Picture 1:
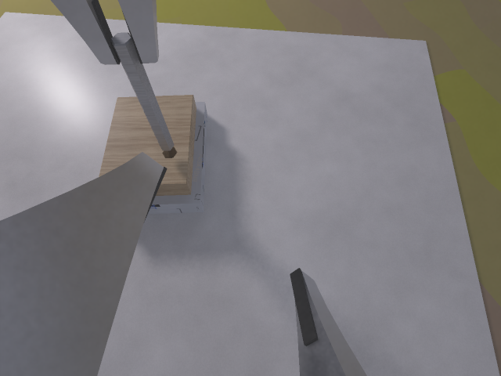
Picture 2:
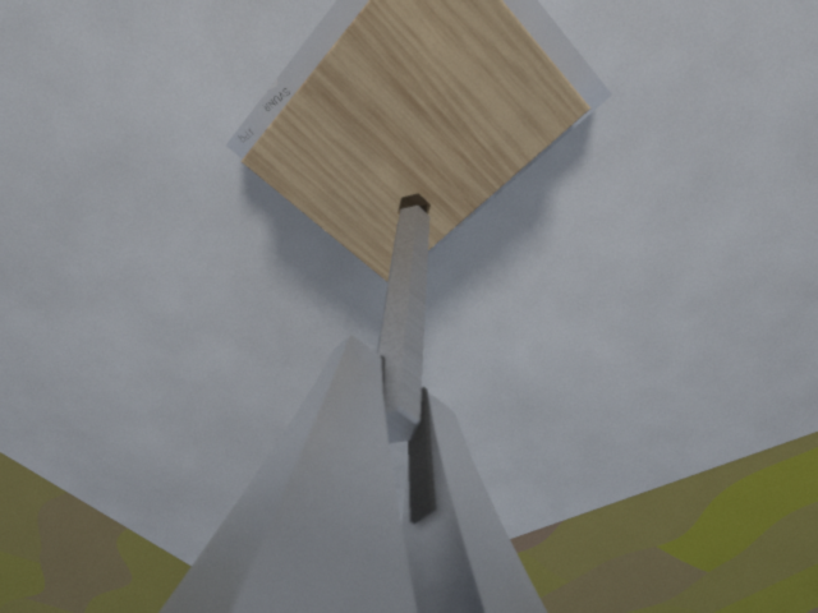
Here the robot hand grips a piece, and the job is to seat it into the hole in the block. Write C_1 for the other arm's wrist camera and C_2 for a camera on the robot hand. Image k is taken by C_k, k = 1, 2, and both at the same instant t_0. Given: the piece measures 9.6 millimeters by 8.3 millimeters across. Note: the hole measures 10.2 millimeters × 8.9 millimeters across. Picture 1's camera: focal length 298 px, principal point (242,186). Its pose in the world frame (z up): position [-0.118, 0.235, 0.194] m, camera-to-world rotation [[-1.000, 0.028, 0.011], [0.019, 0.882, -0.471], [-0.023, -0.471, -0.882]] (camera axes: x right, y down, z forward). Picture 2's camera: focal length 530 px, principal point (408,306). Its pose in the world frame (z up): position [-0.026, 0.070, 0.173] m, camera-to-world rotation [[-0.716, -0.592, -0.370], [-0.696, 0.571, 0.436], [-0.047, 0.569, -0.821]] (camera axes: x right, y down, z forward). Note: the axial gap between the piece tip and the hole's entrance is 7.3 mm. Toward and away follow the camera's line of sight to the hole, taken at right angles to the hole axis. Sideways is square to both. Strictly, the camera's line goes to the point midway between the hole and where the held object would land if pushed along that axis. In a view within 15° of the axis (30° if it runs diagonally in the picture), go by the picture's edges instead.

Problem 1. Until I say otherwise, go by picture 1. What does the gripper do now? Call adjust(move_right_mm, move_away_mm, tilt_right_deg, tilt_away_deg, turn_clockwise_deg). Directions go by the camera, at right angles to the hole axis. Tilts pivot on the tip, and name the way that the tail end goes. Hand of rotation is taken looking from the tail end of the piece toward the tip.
adjust(-0.1, -0.1, 0, 0, 0)
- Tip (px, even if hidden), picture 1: (167,146)
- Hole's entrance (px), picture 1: (169,152)
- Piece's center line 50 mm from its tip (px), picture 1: (142,87)
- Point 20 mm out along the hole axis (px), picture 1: (161,133)
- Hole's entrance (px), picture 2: (414,208)
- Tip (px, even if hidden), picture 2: (413,219)
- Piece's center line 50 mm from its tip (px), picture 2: (402,327)
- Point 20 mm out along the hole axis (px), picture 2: (411,240)
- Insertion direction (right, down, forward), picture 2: [0.05, -0.57, 0.82]
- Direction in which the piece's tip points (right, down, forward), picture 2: [0.05, -0.57, 0.82]
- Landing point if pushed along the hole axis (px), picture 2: (414,208)
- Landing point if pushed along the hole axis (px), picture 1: (169,152)
